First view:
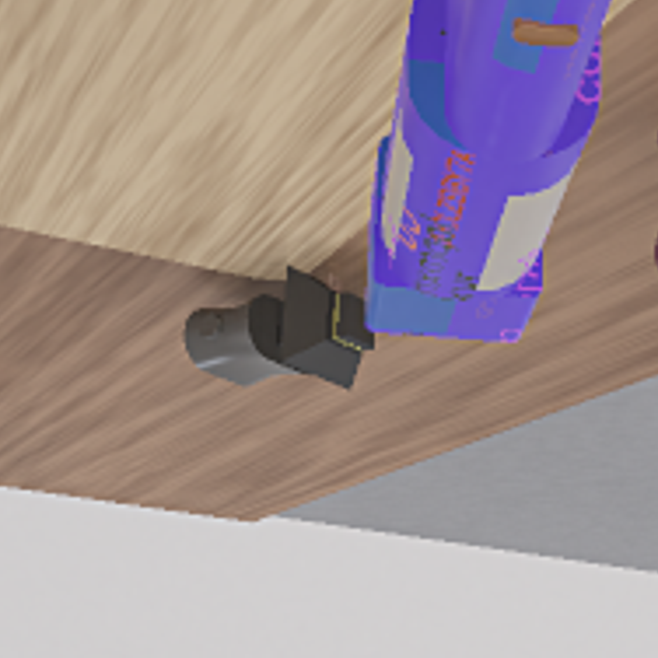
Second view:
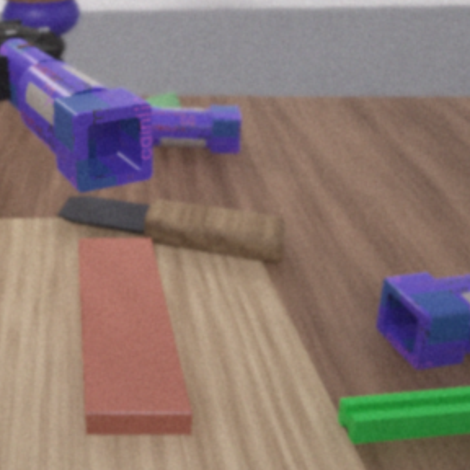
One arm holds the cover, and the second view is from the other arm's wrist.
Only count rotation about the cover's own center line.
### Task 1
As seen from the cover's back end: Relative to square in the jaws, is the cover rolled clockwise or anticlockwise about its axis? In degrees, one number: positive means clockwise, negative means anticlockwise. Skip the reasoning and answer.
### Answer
2
